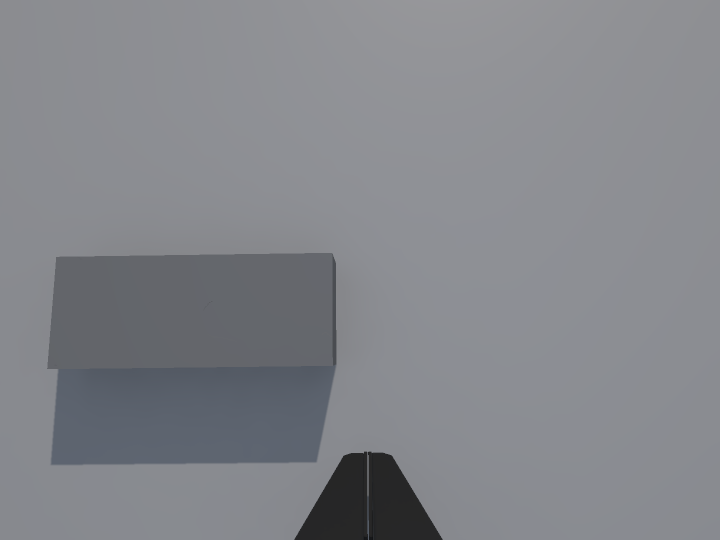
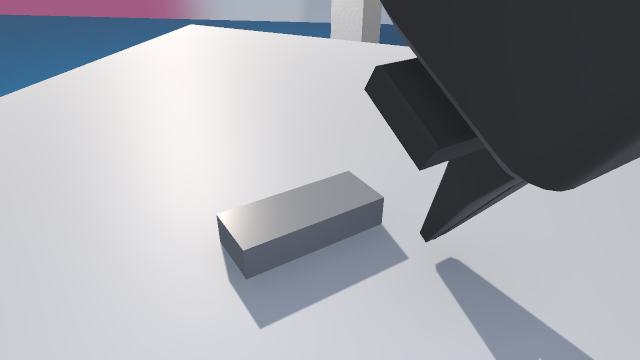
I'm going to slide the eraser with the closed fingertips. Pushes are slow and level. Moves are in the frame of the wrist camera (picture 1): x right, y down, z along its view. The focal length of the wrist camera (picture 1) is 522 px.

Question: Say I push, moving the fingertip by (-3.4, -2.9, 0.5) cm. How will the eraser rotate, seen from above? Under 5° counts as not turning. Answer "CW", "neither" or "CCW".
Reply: CCW

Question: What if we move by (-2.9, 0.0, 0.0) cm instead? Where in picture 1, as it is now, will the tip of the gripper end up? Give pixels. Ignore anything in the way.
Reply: (231, 459)
